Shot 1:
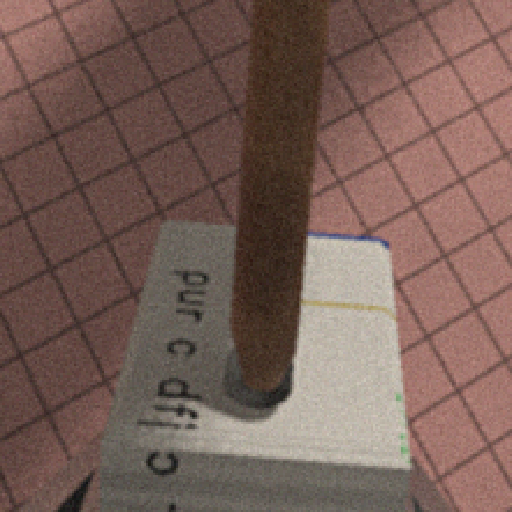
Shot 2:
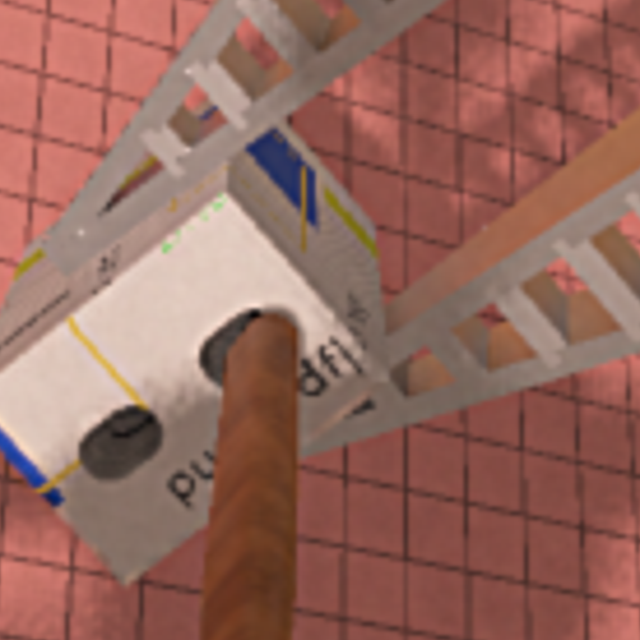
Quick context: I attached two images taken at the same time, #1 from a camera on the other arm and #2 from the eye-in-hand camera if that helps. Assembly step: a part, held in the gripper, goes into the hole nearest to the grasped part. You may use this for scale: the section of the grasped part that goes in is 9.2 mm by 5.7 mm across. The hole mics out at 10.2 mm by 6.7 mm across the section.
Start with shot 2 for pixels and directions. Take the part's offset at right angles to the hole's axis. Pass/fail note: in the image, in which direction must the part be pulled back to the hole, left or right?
Left
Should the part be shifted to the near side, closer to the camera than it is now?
No
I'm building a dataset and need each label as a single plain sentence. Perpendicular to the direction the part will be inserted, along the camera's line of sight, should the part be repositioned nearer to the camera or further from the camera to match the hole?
It should be repositioned further from the camera.
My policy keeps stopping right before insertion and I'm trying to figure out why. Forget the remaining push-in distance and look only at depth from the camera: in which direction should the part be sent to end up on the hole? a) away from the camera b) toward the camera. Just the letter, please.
a
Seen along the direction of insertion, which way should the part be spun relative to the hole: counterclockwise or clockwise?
It should be spun clockwise.
